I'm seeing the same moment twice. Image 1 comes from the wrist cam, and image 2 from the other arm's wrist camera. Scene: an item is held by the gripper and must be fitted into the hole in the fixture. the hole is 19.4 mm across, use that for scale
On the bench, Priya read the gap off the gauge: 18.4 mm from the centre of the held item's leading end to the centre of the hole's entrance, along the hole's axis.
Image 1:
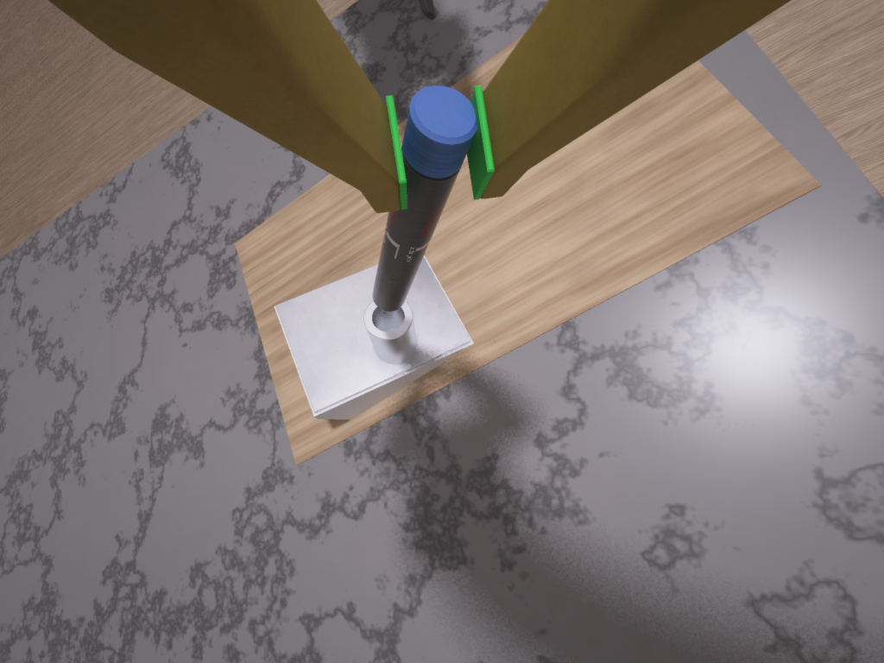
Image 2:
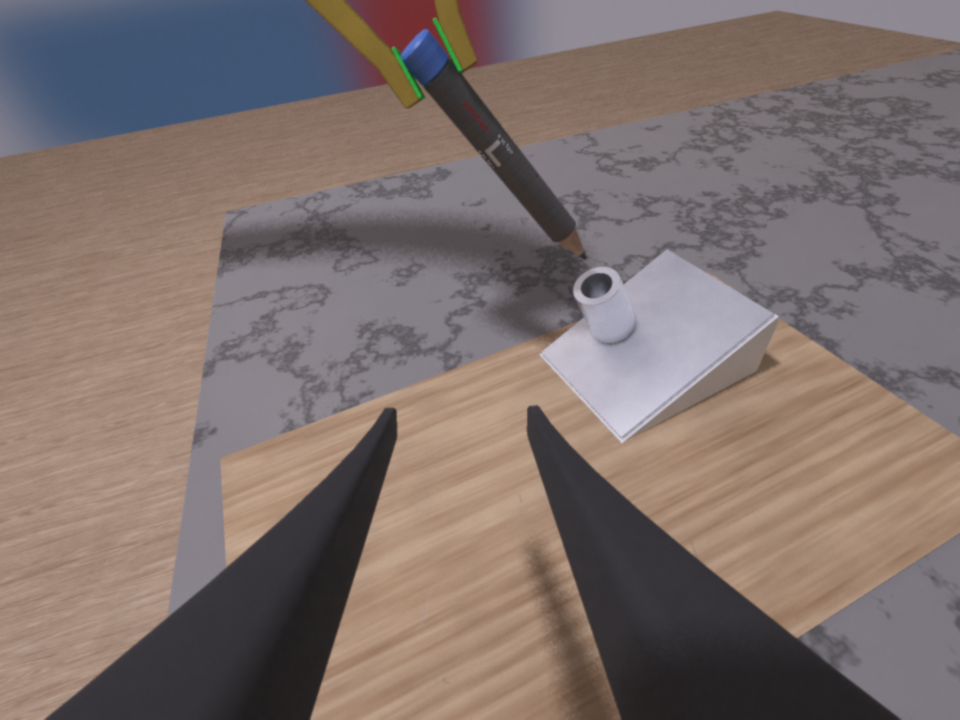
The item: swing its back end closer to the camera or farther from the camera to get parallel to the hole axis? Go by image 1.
Farther
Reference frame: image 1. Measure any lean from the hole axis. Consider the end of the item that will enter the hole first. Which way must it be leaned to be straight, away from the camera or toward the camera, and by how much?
Toward the camera, 11°
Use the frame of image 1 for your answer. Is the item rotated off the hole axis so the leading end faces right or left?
Left
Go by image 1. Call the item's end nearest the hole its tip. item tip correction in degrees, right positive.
10
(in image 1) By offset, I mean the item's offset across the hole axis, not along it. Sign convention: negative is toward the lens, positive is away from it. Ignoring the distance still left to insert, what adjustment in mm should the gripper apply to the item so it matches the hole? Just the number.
5.8
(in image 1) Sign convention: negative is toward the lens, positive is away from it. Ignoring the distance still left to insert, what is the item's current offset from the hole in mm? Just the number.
-5.8
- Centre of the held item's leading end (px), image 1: (384, 312)
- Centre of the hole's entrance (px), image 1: (388, 316)
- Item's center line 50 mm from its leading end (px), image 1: (395, 274)
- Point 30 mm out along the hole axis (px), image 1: (381, 291)
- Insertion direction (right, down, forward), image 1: [0.00, 0.41, 0.91]
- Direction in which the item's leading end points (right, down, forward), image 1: [-0.23, 0.28, 0.93]
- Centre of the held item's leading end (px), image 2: (585, 258)
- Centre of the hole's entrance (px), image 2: (596, 285)
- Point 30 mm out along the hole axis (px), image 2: (582, 252)
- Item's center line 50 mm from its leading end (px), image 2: (536, 197)
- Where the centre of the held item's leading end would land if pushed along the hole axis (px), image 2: (593, 278)
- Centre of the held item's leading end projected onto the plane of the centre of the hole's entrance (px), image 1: (388, 326)
